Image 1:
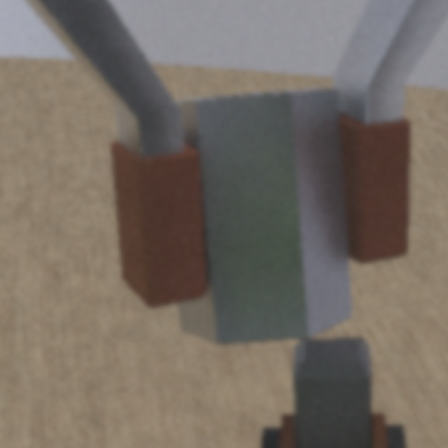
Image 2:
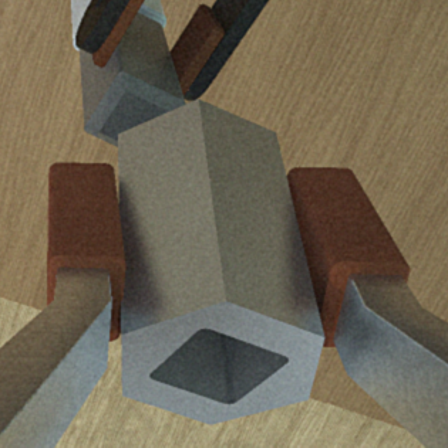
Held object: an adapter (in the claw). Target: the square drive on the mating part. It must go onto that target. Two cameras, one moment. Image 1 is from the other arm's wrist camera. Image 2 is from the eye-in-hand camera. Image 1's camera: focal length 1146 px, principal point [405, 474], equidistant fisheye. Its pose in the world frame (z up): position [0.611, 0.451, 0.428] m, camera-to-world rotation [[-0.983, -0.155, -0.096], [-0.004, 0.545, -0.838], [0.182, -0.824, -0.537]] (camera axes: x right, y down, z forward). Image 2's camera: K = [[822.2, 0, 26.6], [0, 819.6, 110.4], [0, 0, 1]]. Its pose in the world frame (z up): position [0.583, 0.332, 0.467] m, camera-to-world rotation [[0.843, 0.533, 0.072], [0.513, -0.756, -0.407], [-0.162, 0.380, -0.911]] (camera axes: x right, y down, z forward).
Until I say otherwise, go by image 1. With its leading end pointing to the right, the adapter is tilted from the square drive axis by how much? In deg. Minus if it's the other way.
+3

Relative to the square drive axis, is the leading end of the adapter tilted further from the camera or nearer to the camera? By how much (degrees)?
12° nearer

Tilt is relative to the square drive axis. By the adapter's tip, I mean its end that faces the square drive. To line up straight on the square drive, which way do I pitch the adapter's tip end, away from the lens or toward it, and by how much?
Away from the lens, 12°

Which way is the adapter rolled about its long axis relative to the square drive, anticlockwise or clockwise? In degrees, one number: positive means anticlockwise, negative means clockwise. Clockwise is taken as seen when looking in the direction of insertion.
+1

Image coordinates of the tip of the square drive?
[332, 349]

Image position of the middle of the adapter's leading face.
[266, 325]

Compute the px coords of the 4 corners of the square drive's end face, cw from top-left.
[300, 336], [363, 335], [365, 363], [299, 364]

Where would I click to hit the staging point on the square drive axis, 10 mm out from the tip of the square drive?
[331, 292]

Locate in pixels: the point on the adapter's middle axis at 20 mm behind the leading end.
[256, 202]

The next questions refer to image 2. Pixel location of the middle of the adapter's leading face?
[193, 164]

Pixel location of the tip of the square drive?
[135, 122]

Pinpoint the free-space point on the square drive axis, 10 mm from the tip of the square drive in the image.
[141, 154]

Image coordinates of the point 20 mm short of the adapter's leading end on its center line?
[205, 262]

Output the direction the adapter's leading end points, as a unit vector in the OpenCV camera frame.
[0.07, -0.65, 0.76]

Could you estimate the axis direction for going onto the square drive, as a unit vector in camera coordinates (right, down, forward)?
[0.03, -0.47, 0.88]

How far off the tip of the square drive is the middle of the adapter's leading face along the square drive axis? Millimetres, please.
4.4 mm

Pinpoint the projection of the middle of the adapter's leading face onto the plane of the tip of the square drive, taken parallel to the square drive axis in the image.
[189, 150]

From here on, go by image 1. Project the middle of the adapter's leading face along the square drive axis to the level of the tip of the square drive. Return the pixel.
[267, 349]

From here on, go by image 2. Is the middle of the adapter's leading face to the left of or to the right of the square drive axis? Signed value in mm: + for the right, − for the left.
+7.6

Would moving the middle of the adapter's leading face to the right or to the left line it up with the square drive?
Left
